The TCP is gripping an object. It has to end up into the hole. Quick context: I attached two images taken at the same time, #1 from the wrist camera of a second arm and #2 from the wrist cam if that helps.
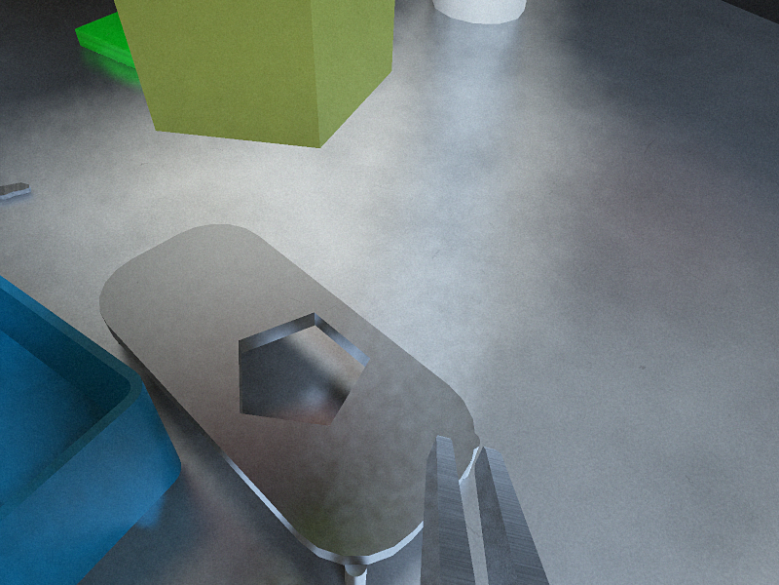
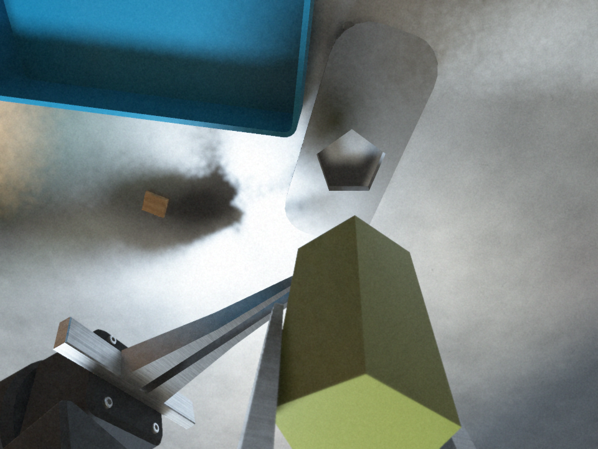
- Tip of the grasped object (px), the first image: (267, 79)
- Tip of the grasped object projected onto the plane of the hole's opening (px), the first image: (300, 384)
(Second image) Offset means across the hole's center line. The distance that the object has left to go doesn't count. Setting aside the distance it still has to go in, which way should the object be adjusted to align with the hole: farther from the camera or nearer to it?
Nearer
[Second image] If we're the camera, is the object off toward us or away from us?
away from us
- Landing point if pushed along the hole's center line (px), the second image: (342, 170)
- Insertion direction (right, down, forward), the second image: [0.07, -0.51, 0.86]
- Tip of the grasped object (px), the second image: (351, 264)
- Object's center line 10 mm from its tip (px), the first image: (258, 13)
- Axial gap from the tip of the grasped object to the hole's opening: 86.4 mm
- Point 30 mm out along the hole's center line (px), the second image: (353, 187)
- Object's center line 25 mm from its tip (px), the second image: (354, 319)
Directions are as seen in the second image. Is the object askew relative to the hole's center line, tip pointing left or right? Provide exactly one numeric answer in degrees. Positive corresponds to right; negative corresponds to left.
2
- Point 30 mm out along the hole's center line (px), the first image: (291, 294)
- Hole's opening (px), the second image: (350, 164)
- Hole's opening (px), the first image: (298, 367)
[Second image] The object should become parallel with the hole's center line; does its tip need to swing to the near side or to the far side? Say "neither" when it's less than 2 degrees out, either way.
neither
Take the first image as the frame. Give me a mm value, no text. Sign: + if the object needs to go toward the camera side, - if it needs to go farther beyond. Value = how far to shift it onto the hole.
-5.4
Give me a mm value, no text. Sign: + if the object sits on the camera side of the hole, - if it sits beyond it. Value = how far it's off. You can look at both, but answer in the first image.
5.4
